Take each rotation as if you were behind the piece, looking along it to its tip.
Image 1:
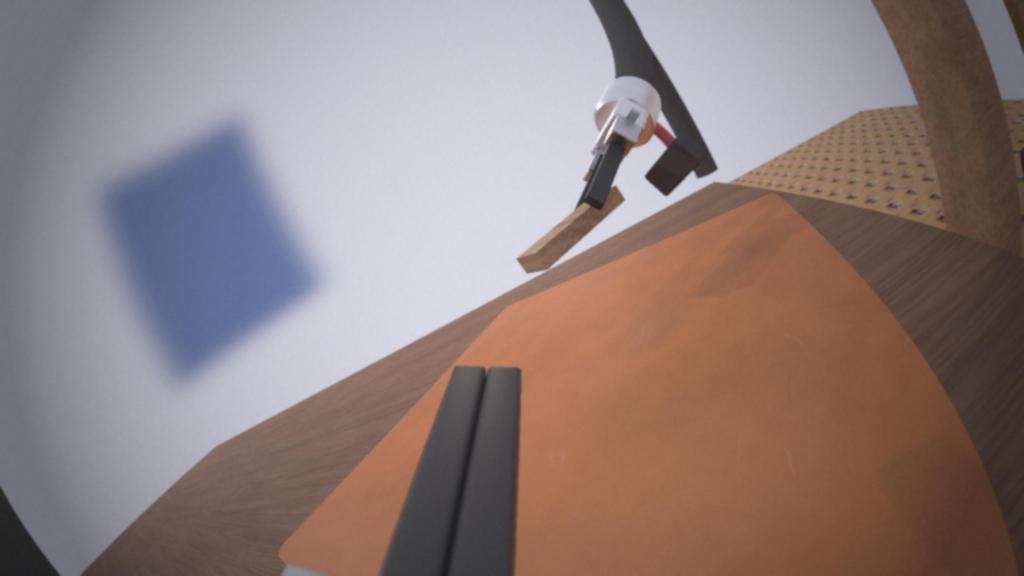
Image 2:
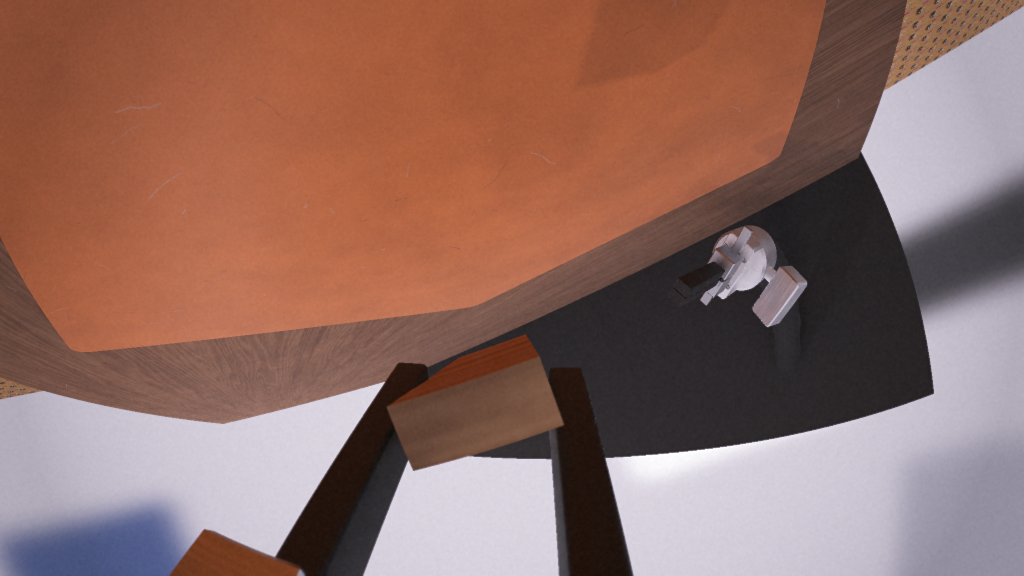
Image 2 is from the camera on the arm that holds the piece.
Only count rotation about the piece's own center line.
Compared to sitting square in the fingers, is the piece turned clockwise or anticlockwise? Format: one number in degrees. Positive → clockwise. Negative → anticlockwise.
-20
